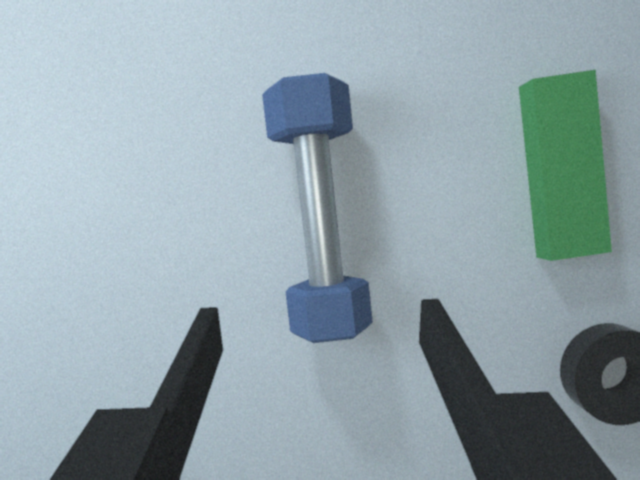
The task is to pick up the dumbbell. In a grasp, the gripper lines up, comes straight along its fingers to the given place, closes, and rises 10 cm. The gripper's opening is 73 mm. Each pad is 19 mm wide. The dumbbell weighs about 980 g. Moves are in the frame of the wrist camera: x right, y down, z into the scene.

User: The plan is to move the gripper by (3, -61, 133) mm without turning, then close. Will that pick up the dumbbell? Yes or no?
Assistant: Yes

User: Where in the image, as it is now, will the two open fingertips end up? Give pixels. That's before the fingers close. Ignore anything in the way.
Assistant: (271, 199) and (377, 195)

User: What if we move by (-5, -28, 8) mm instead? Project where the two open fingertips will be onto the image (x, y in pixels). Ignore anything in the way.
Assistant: (213, 252) and (401, 245)

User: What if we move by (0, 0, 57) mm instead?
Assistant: (247, 304) and (392, 299)
